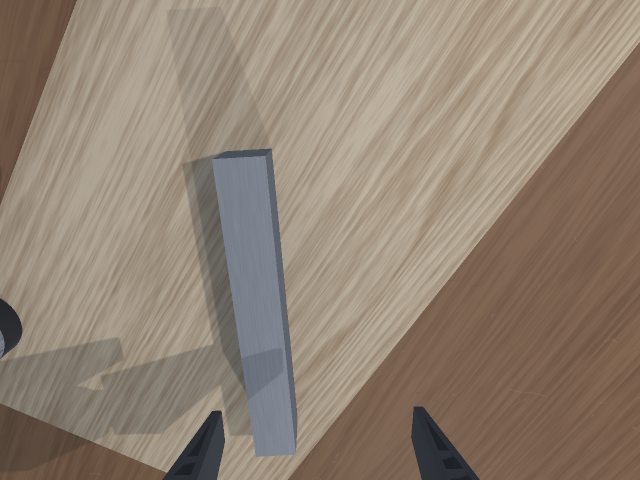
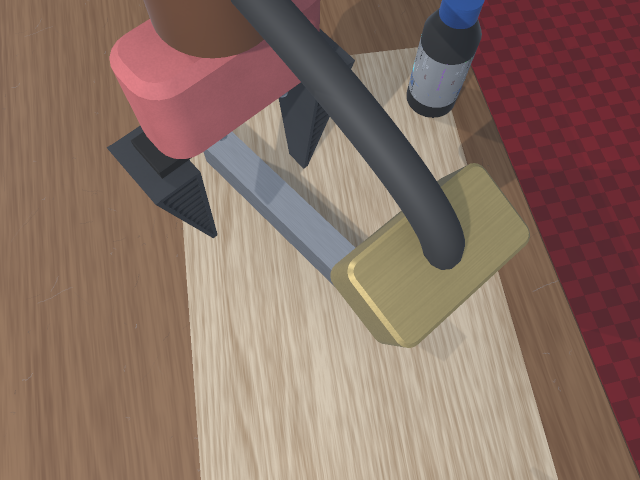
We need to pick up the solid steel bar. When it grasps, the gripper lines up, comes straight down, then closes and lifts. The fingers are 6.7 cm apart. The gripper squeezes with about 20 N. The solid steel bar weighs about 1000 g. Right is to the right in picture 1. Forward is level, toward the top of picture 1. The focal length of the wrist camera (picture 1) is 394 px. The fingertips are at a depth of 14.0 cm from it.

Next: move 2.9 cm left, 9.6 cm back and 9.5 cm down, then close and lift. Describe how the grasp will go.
It swings in the fingers, since they grip too far from its center of mass.

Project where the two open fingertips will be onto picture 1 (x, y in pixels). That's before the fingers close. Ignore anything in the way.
[221, 429] and [322, 427]

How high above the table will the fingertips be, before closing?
0.8 cm

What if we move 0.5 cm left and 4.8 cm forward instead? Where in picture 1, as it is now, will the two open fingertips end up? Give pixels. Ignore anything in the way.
[194, 307] and [408, 303]

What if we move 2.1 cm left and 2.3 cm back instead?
[170, 475] and [350, 471]

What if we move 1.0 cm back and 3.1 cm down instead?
[240, 388] and [393, 385]

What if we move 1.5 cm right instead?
[265, 425] and [454, 421]
